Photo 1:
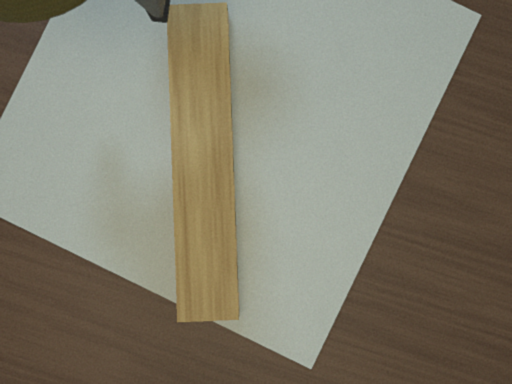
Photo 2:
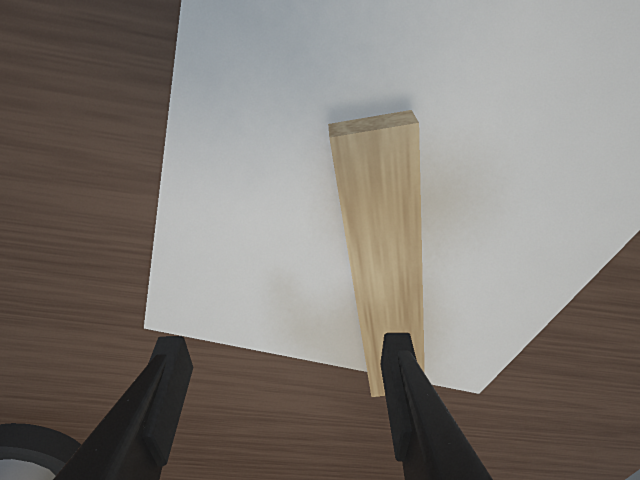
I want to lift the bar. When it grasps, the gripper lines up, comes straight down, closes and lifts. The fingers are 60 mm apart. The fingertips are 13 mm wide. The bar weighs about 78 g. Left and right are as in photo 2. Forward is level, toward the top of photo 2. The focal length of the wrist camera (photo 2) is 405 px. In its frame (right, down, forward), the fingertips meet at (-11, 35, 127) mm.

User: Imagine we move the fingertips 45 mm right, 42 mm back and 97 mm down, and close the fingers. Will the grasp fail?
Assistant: No.
